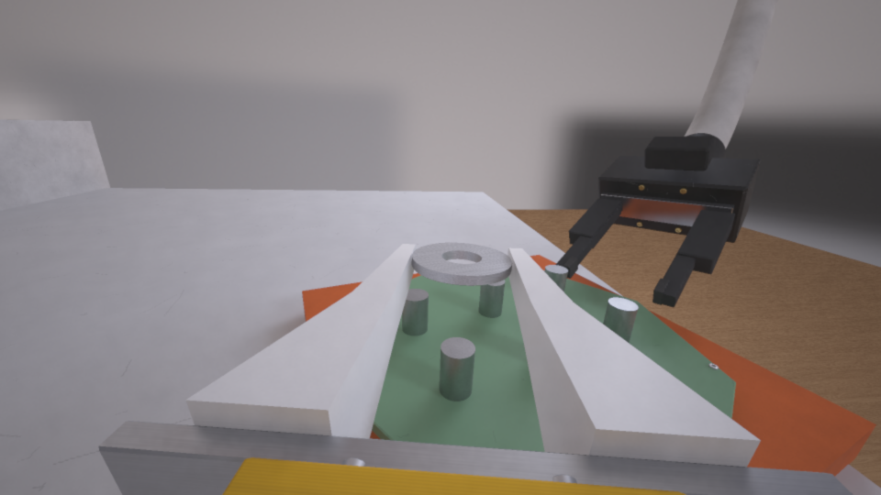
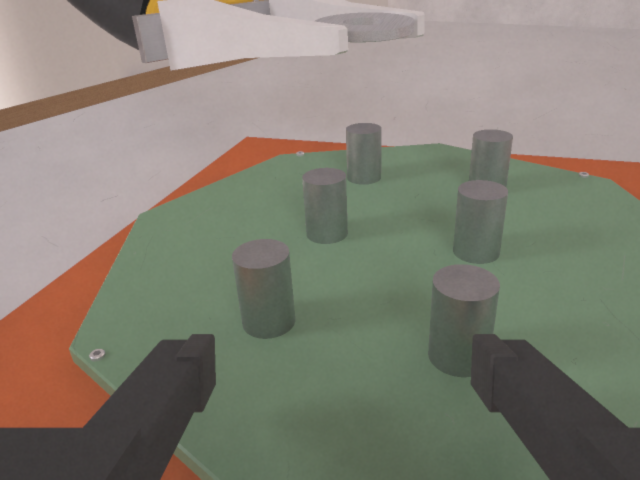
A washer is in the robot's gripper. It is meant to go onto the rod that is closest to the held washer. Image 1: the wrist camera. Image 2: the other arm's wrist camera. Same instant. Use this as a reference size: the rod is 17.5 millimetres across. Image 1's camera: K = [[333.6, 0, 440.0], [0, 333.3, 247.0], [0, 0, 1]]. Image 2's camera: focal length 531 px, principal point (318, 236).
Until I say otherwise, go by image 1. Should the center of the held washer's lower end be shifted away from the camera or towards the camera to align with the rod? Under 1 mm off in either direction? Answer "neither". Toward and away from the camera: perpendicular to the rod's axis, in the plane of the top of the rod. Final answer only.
neither

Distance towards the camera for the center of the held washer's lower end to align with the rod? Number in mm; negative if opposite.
-0.2

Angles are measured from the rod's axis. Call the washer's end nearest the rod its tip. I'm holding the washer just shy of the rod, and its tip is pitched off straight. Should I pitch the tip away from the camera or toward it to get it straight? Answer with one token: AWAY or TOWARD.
AWAY

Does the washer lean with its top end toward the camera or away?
away

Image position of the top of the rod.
(458, 347)

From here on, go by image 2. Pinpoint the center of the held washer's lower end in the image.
(363, 31)

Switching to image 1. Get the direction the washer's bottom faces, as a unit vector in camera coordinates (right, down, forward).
[-0.05, 0.95, 0.30]

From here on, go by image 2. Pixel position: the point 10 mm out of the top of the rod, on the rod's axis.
(363, 108)

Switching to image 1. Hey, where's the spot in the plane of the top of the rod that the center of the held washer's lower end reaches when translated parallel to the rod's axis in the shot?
(456, 347)

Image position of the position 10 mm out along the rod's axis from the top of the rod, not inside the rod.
(459, 330)

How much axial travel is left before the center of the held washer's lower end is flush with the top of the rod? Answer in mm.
44.9 mm

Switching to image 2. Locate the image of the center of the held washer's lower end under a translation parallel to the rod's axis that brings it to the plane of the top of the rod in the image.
(364, 127)

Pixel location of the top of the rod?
(363, 128)

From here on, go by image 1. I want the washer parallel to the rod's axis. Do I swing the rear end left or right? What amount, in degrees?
Left, 1 degree

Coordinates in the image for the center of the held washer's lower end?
(461, 265)
